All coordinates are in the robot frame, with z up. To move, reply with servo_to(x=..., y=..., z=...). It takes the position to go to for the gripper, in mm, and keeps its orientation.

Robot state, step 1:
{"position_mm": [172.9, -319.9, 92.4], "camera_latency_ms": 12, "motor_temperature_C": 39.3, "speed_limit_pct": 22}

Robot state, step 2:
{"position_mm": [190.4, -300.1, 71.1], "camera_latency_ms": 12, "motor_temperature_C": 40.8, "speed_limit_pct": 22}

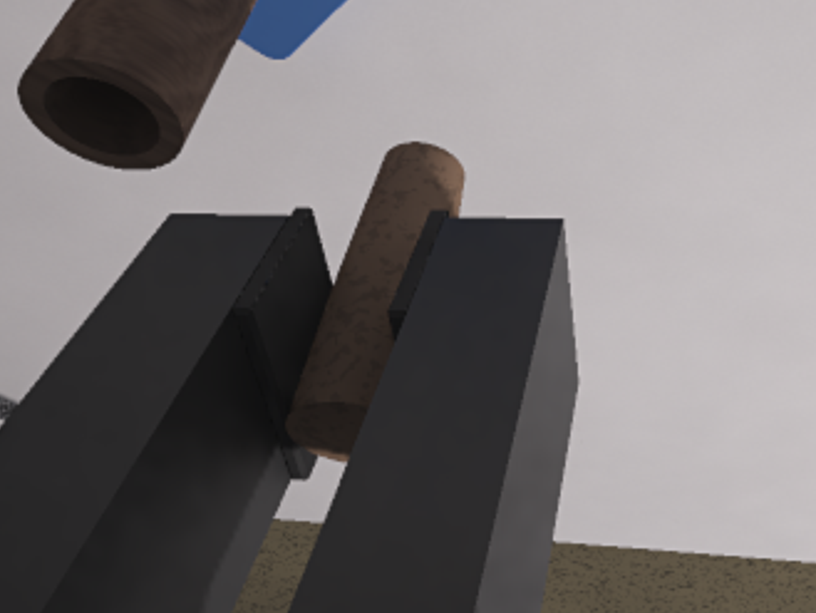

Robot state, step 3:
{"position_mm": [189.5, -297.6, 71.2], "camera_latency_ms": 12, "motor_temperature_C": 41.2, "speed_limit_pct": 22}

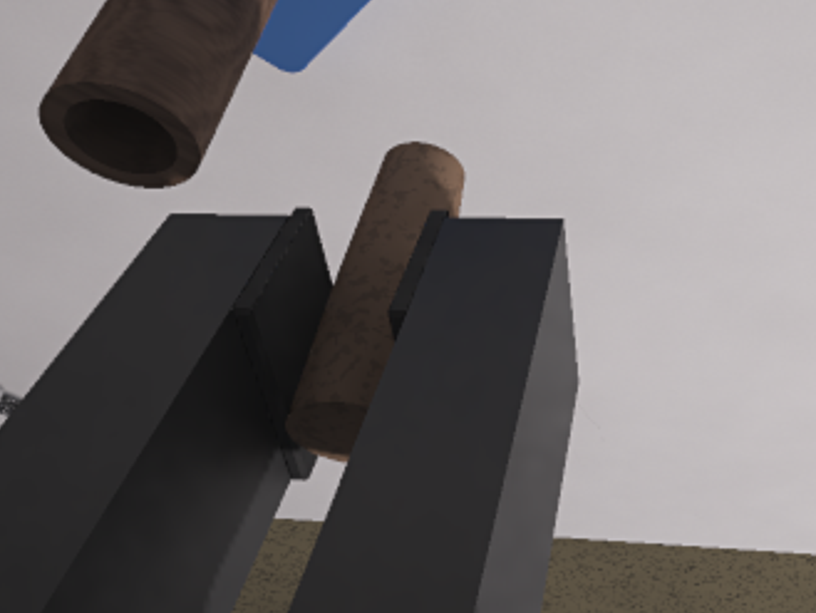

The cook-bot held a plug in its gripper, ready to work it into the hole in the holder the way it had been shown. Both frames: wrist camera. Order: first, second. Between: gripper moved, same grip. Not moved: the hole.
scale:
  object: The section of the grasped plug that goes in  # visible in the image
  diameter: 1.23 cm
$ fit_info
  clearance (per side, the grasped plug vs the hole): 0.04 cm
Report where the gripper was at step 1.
[172.9, -319.9, 92.4]

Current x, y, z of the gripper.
[189.5, -297.6, 71.2]

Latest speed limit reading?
22%
